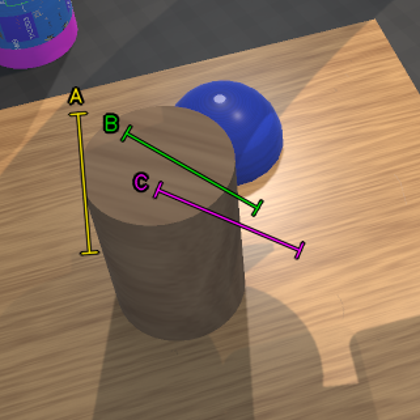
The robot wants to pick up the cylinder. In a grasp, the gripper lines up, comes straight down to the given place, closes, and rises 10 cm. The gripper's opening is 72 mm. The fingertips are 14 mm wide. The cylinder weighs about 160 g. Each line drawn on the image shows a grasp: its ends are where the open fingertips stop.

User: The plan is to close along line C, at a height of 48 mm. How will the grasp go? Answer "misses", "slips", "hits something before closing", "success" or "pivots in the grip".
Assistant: hits something before closing
